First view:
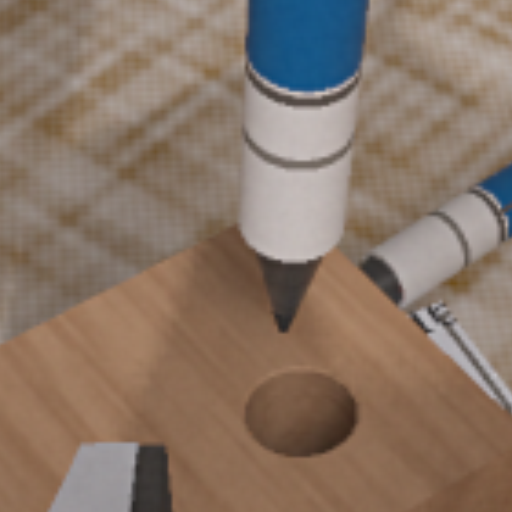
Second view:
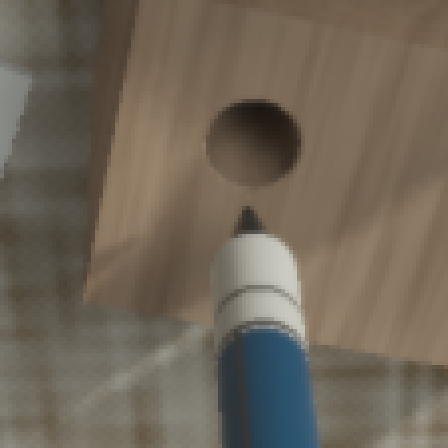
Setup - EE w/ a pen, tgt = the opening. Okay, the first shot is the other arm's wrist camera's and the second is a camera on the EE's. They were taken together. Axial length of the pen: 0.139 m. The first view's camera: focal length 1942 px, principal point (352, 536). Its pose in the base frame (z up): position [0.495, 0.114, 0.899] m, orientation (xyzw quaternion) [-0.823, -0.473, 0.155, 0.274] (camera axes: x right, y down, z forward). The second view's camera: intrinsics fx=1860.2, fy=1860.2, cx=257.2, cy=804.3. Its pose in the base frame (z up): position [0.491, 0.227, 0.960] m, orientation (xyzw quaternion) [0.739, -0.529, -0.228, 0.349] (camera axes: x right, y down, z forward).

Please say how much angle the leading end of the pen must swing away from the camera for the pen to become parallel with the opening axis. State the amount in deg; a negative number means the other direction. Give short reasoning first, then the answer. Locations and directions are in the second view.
If it were straight, the pen would be seen about 31° from end-on
It's seen about 25° from end-on
Its rear end leans 31 - 25 = 6° toward the camera, so its leading end points away from the camera
=> -6
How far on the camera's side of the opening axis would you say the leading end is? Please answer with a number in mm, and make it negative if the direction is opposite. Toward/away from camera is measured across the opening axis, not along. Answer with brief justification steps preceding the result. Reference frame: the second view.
The second view: leading end at (247, 209), opening at (253, 146)
The first view: leading end at (283, 329), opening at (300, 410)
Let g be the gap along the axis, d the offset away from the second view's camera, and s the offset to the right in the second view
s ≈ -1.2 mm
In the second view it looks 7.5 mm out along the axis: 0.5 g + 0.87 d = 7.5
In the first view it looks -1.6 mm across the axis (right is positive): -0.77 d - 0.63 s = -1.6
Solving: g = 9.7 mm, d = 3.1 mm
=> -3.1
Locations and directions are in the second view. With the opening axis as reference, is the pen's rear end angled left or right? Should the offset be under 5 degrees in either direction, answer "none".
none
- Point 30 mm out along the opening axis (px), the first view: (295, 207)
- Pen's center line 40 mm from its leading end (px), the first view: (304, 46)
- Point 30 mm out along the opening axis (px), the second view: (261, 279)
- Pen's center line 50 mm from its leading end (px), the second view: (267, 419)
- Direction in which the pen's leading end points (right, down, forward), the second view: [-0.05, -0.68, 0.73]
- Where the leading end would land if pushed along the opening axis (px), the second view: (245, 168)
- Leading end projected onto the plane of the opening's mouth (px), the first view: (285, 390)
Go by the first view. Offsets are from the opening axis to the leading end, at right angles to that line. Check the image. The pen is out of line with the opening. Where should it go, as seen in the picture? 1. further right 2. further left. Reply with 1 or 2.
1
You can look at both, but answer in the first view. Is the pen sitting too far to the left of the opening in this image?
Yes
